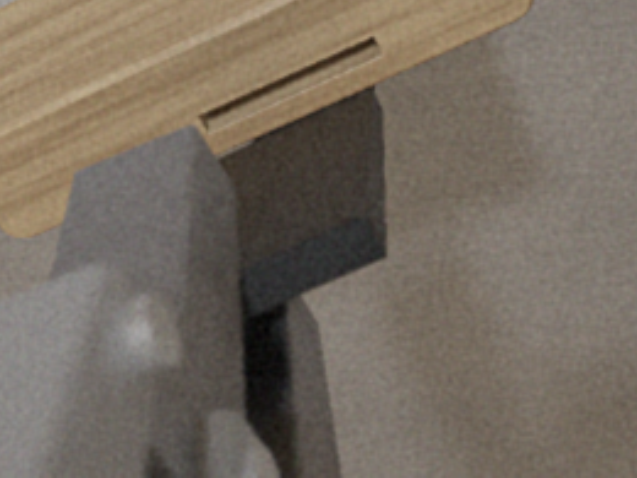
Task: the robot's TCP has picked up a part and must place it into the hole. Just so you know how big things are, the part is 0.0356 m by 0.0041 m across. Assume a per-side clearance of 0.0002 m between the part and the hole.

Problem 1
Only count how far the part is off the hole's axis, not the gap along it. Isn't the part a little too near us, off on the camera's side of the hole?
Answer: No
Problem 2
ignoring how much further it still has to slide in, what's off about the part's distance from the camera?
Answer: it's too far
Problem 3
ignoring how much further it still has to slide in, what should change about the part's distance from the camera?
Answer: make it closer
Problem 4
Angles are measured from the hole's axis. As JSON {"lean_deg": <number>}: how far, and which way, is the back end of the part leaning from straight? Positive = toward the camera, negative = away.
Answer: {"lean_deg": 29}
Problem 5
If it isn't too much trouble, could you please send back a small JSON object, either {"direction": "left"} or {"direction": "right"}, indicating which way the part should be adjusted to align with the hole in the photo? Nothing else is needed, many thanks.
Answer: {"direction": "right"}
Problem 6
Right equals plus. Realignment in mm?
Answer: 2.9 mm
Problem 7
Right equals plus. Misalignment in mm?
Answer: -2.9 mm
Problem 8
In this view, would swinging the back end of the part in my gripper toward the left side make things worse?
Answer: Yes
